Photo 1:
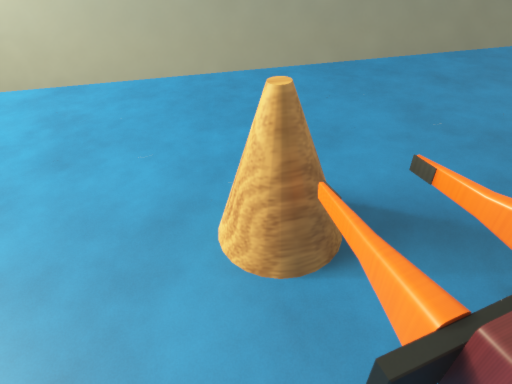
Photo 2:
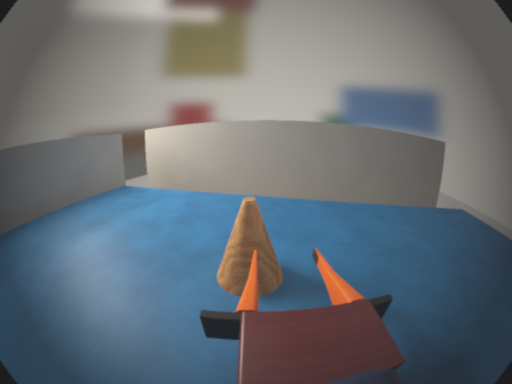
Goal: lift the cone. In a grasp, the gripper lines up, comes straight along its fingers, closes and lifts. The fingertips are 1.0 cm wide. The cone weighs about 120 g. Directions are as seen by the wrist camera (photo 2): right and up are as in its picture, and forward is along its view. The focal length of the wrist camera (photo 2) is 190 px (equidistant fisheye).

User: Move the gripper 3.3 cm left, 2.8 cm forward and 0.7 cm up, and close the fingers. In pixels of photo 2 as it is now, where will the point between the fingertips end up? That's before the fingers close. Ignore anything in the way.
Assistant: (251, 239)

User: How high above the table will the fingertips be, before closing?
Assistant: 5.3 cm

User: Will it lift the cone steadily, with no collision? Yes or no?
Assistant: Yes

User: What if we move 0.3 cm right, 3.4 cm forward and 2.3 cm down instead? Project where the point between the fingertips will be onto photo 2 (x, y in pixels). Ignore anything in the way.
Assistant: (283, 263)

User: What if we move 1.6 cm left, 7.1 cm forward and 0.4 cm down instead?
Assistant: (265, 239)
